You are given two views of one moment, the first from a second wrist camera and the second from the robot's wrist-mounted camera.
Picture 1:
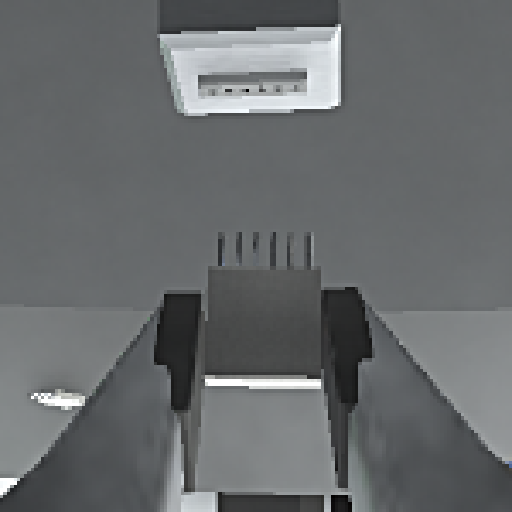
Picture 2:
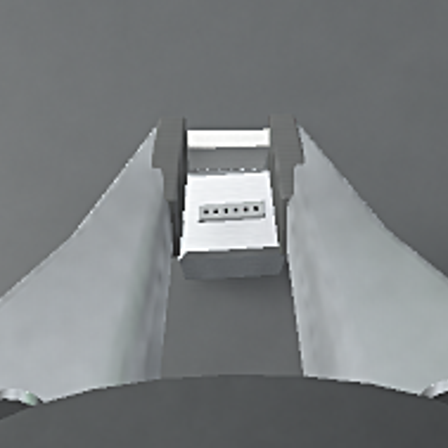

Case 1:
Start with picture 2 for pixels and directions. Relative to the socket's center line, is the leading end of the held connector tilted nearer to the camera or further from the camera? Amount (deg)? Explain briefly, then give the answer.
Leading end at (224, 168)
20 mm back along its center line: (228, 143)
If it were straight, that would be at (224, 135)
The difference has a component of 8.0 px nearer to the camera
At about 4.61 px/mm, that's 8.0 / 4.61 = 1.7 mm
Its tail end leans asin(1.7 / 20) = 5° that way, so its leading end points further from the camera
So: 5° further
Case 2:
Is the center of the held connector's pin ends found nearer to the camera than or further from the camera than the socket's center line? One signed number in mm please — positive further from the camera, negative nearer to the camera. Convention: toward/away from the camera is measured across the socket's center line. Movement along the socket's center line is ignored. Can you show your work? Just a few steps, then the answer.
Picture 2: leading end at (224, 168), socket at (231, 210)
Picture 1: leading end at (265, 234), socket at (253, 90)
Let g be the gap along the axis, d the offset away from picture 2's camera, and s the offset to the right in picture 2
s ≈ -1.6 mm
In picture 2 it looks 9.5 mm out along the axis: 0.28 g + 0.96 d + 0.02 s = 9.5
In picture 1 it looks 21.4 mm out along the axis: 0.87 g + 0.5 d - 0.01 s = 21.4
Solving: g = 22.7 mm, d = 3.3 mm
So: 3.3
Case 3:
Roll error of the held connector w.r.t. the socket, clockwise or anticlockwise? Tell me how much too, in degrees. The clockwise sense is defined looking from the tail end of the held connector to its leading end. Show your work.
Across its leading end, its midline runs from (195, 168) to (254, 168)
Matched to the socket, that would run from (195, 170) to (254, 166)
So it's rolled about 3° clockwise
So: 3° clockwise
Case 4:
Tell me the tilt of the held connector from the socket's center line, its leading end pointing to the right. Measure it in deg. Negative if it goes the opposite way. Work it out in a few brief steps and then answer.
Leading end at (224, 168)
20 mm back along its center line: (228, 143)
If it were straight, that would be at (224, 135)
The difference has a component of 3.7 px to the right
At about 5.01 px/mm, that's 3.7 / 5.01 = 0.7 mm
Its tail end leans asin(0.7 / 20) = 2° that way, so its leading end points to the left
So: -2
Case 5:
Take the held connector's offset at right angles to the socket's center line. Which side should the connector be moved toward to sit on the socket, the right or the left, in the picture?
right
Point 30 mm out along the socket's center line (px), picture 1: (255, 271)
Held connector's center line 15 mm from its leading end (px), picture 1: (263, 327)
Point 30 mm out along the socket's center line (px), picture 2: (232, 171)
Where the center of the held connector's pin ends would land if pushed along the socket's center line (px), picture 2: (224, 198)
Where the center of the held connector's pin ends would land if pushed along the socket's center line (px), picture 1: (263, 100)
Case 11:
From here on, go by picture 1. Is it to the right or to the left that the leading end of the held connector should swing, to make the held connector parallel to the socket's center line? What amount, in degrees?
2° left
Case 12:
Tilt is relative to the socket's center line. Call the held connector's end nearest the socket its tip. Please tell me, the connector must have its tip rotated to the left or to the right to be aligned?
To the left.
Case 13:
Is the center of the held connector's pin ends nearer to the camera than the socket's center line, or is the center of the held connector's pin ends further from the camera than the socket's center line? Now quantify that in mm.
3.3 mm further
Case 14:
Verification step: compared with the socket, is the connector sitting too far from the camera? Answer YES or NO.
YES
